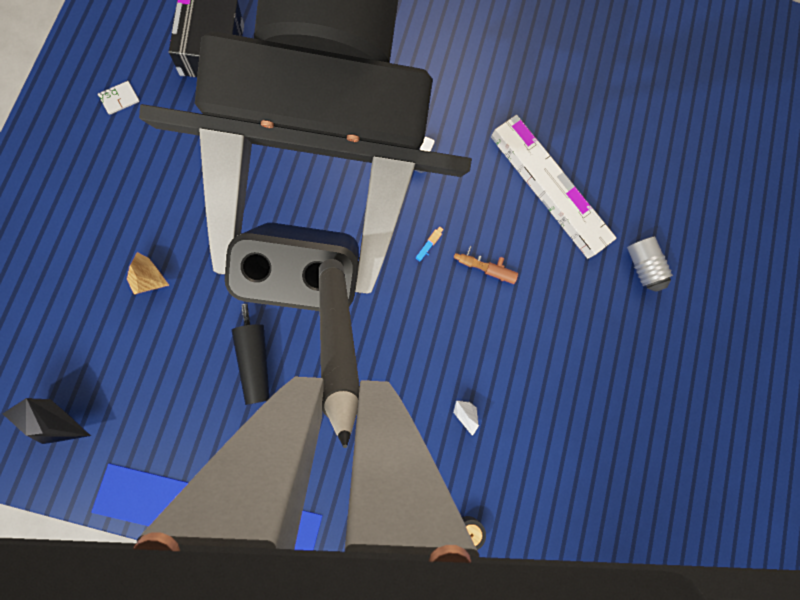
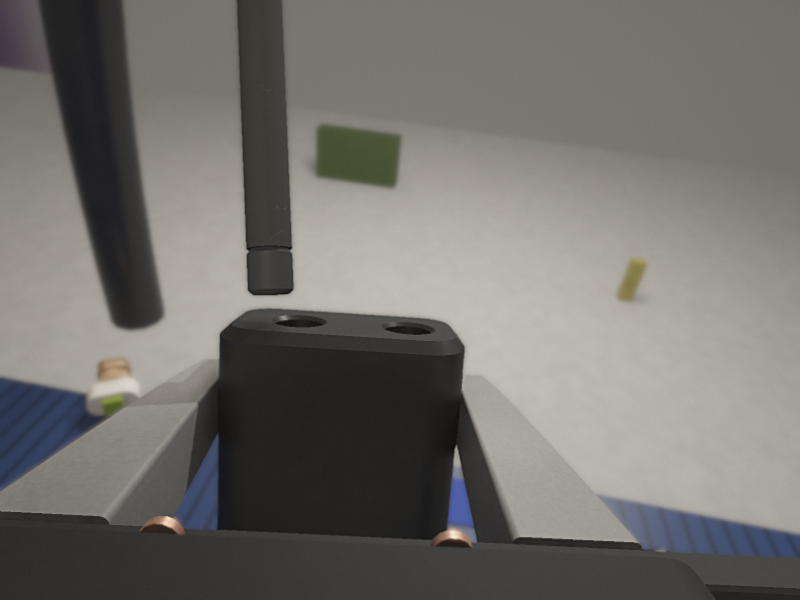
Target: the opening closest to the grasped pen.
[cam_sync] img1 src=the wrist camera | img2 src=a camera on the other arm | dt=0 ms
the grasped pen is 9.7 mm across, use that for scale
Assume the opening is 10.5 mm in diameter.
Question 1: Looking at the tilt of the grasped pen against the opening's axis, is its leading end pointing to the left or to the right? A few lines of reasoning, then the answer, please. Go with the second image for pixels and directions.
Leading end at (271, 294)
50 mm back along its center line: (262, 60)
If it were straight, that would be at (278, 38)
The difference has a component of 18.9 px to the left
At about 5.13 px/mm, that's 18.9 / 5.13 = 3.7 mm
Its tail end leans asin(3.7 / 50) = 4° that way, so its leading end points to the right
So: Right
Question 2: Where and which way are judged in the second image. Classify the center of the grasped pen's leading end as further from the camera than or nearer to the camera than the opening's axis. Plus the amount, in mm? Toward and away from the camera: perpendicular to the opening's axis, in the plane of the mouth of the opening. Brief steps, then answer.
Leading end at (271, 294), opening at (299, 321)
Gap along the axis ≈ 6.2 mm
Pushed straight in, it lands at (270, 323)
Its miss has a component of 3.5 px nearer to the camera
Scale that way ≈ 1.05 px/mm
Offset = 3.5 / 1.05 = 3.3 mm
So: 3.3 mm nearer
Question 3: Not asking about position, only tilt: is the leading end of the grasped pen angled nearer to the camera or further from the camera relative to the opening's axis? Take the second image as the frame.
Nearer
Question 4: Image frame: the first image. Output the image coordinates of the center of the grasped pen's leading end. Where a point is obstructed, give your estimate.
(331, 269)
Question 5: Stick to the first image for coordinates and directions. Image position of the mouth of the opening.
(317, 275)
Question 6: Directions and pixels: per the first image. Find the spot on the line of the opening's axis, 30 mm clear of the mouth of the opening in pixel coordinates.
(309, 292)
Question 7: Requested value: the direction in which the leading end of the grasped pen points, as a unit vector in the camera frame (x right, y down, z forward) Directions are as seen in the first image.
[-0.14, -0.45, 0.88]
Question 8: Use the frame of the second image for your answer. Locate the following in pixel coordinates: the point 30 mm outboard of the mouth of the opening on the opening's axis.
(304, 181)
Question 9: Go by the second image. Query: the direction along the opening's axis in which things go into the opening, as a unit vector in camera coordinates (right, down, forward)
[-0.07, 0.98, 0.17]
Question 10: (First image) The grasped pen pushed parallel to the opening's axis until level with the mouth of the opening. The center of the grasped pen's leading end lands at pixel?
(332, 267)
